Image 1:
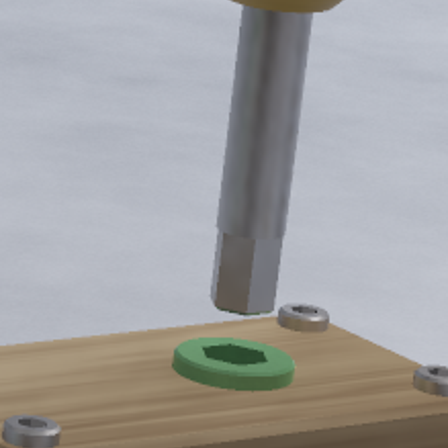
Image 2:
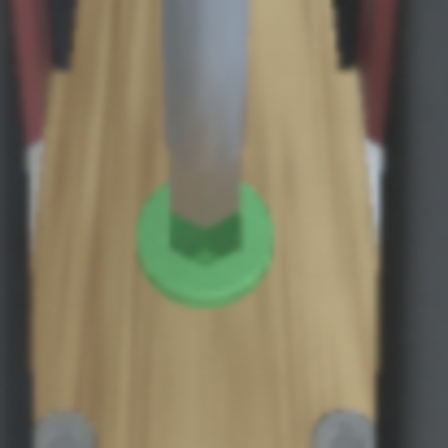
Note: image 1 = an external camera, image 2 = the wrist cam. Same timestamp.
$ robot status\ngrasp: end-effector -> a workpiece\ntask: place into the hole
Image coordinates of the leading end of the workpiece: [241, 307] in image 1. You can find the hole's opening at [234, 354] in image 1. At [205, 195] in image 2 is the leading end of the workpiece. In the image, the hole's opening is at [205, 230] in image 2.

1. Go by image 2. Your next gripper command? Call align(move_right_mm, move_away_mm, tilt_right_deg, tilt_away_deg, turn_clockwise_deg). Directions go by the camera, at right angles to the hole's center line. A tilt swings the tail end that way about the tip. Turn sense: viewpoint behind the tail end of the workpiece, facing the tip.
align(0.0, 0.1, 0, 0, 0)
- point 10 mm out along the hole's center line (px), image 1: [244, 277]
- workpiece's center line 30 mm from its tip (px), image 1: [270, 71]
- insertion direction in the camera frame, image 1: [-0.09, 0.95, 0.30]
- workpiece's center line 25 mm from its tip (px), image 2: [205, 34]
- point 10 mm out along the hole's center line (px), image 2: [205, 171]
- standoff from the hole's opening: 6 mm
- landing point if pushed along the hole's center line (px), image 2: [205, 230]
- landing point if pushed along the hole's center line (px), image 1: [235, 354]
